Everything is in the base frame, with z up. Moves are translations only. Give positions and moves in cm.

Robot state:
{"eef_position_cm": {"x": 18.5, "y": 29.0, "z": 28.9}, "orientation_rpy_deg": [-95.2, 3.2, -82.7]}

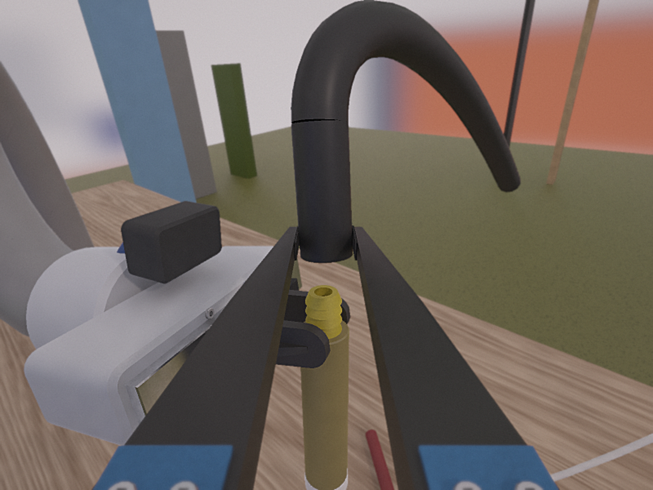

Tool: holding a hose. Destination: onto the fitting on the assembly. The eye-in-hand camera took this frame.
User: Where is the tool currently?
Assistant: {"x": 18.5, "y": 29.0, "z": 28.9}

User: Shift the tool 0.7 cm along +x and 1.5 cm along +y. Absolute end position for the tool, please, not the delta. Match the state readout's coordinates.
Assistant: {"x": 19.2, "y": 30.5, "z": 28.9}
